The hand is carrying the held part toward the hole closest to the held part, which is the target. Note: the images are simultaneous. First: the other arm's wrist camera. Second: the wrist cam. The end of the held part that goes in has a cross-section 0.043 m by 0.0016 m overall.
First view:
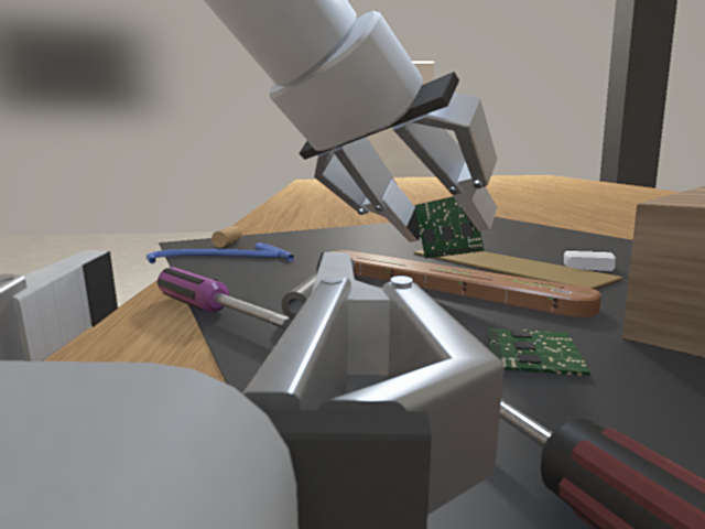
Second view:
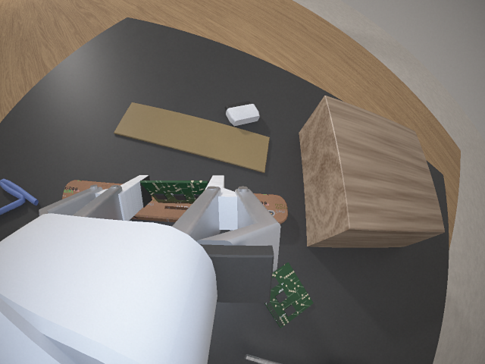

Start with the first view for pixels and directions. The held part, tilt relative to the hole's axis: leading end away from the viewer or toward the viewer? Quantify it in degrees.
7° toward
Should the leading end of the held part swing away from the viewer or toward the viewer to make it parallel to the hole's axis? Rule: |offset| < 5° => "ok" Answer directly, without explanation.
Away
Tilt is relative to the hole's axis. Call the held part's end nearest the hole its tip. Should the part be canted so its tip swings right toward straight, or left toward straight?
Left
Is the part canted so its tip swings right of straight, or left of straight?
Right
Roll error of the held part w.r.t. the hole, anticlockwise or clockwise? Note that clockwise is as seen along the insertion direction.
Clockwise
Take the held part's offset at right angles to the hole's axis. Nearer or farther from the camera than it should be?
farther
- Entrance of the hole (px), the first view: (459, 274)
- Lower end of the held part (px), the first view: (453, 255)
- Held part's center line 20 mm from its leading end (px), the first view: (447, 223)
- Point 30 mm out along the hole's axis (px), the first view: (460, 226)
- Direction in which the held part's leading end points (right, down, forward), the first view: [0.19, 0.98, 0.07]
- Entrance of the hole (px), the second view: (192, 209)
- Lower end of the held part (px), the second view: (186, 202)
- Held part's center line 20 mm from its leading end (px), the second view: (178, 191)
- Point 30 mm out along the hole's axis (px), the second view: (193, 194)
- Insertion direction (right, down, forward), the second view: [-0.22, 0.42, 0.88]
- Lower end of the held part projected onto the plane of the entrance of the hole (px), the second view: (186, 207)
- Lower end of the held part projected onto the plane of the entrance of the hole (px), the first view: (452, 273)
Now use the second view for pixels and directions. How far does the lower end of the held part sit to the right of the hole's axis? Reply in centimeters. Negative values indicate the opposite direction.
-0.51
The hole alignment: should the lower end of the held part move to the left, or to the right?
Right
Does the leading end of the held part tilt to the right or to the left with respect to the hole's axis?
Right
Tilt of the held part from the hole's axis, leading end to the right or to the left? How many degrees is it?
14° right
